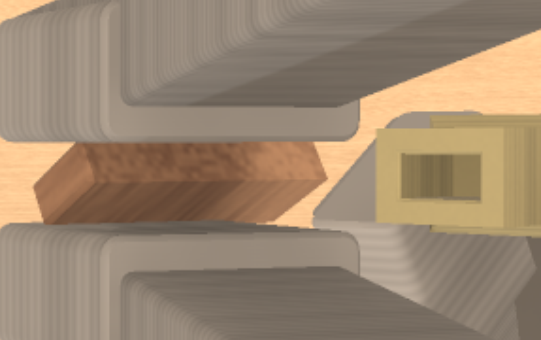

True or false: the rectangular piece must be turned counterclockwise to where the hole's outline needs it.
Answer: False
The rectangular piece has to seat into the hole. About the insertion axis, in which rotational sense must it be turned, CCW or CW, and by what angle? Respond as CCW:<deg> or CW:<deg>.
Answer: CW:29
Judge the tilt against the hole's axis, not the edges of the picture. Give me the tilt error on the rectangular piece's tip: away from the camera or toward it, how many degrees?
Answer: Toward the camera, 14°
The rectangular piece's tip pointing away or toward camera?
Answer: toward
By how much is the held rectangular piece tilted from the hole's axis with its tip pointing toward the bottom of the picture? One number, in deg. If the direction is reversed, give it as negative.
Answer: 1
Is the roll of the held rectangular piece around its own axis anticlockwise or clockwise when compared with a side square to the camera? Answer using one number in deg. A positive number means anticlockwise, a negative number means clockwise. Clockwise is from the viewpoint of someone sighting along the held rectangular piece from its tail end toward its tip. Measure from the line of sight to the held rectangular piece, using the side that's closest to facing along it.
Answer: 28
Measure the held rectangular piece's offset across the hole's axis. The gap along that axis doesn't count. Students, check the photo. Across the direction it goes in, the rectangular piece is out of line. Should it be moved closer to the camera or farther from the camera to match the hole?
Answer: Closer
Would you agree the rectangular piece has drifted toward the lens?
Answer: No
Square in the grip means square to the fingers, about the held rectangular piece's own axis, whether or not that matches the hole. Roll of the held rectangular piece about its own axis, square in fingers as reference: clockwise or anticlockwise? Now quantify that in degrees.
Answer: Anticlockwise, 29 deg
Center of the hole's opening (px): [437, 176]
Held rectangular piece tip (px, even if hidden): [296, 180]
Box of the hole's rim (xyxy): [398, 153, 478, 200]
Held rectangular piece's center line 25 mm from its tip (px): [73, 183]
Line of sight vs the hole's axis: 31 deg
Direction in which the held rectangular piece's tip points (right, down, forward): [0.90, 0.00, 0.44]
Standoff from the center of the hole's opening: 22.1 mm
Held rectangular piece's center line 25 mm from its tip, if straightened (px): [119, 185]
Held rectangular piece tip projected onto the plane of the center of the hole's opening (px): [424, 176]
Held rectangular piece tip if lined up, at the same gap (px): [309, 180]
